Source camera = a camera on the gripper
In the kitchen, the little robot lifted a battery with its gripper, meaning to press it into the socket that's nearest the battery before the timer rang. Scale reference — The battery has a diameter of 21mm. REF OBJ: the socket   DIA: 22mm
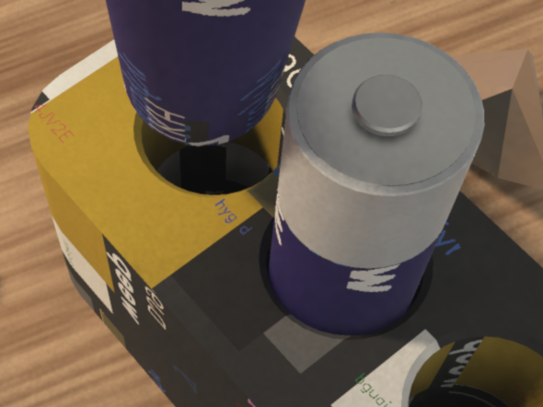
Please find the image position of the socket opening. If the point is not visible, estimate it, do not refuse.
[214, 127]

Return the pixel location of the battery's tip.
[201, 67]

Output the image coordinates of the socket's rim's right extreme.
[289, 126]

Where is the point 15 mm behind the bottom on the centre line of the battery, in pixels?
[203, 27]

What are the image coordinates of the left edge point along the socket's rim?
[140, 128]

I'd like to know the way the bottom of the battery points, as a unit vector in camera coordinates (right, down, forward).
[0.00, 0.02, 1.00]

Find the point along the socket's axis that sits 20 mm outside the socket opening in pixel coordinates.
[215, 35]

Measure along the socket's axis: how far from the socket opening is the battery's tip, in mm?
16.5 mm

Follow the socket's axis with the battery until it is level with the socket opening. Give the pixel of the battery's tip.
[203, 139]

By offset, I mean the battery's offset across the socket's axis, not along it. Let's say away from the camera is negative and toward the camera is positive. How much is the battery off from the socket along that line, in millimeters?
+2.2 mm

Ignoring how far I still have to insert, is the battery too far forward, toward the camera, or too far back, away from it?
It's too far forward.

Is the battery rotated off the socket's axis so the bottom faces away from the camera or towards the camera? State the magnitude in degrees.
20.9° away

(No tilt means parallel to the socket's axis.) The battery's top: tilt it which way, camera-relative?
Away from the camera.

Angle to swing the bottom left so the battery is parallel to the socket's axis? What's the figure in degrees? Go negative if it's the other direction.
-1.2

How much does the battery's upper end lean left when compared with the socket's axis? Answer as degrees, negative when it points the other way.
-1.2
